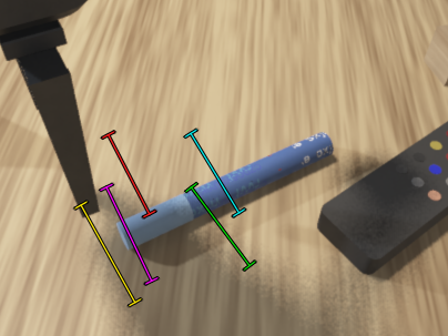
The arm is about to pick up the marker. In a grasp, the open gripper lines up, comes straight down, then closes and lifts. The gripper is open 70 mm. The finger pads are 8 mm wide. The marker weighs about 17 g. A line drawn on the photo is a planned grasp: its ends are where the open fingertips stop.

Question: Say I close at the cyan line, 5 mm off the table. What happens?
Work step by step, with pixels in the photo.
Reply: Open fingertips: [190, 133] and [238, 212]
Way in: clear.
The fingers overlap it by 11 mm from their tips.
Width at the pads: 15 mm
Once gripped, the pads press on it head-on.
Weight: about 17 g
Center of mass: [231, 186], 3 mm horizontally from the middle of where it's gripped
The pads can hold that.
Answer: It's held firmly, and lifts cleanly.
